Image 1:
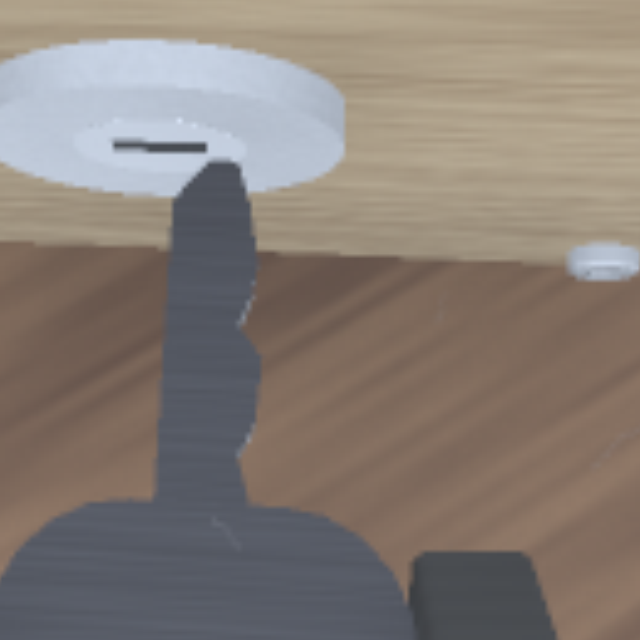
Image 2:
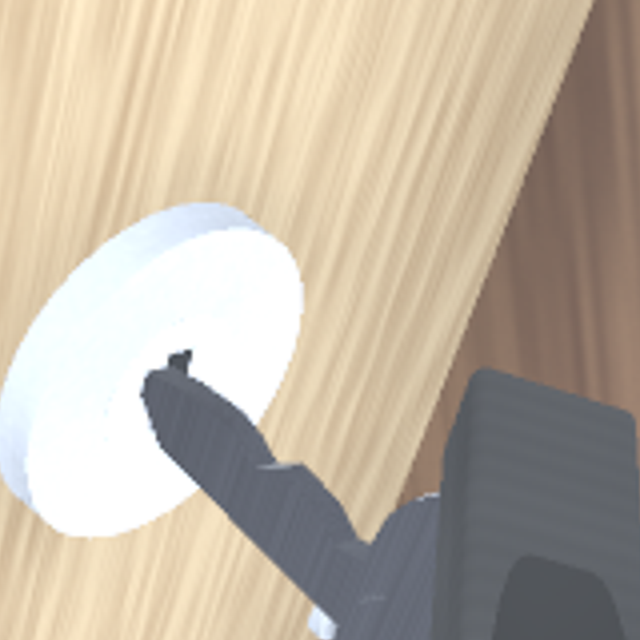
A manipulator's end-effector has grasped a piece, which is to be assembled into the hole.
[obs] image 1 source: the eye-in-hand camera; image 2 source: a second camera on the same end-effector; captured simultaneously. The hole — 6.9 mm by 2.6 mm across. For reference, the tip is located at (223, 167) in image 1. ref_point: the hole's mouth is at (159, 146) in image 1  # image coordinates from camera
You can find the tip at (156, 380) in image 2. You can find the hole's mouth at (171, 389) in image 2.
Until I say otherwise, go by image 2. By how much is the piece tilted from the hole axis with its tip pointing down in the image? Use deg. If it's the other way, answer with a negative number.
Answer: -4
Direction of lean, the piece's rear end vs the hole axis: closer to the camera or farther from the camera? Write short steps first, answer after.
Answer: If it were straight, the piece would be seen about 59° from end-on
It's seen about 55° from end-on
Its rear end leans 59 - 55 = 4° closer to the camera, so its tip points farther from the camera
Answer: closer
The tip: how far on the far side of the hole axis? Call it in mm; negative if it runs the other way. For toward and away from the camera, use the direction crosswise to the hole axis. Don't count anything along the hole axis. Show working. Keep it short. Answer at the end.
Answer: Image 2: tip at (156, 380), hole at (171, 389)
Image 1: tip at (223, 167), hole at (159, 146)
Let g be the gap along the axis, d the offset away from image 2's camera, and s the offset downward in image 2
s ≈ 0.2 mm
In image 2 it looks -1.1 mm out along the axis: 0.86 g + 0.51 d = -1.1
In image 1 it looks 4.4 mm across the axis (right is positive): -0.61 d - 0.79 s = 4.4
Solving: g = 3.2 mm, d = -7.5 mm
Answer: -7.5
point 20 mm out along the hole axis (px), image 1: (145, 430)
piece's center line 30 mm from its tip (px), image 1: (200, 635)
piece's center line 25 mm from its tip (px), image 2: (390, 613)
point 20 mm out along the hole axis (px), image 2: (367, 552)
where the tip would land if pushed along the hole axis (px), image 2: (125, 354)
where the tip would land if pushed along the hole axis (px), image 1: (224, 124)
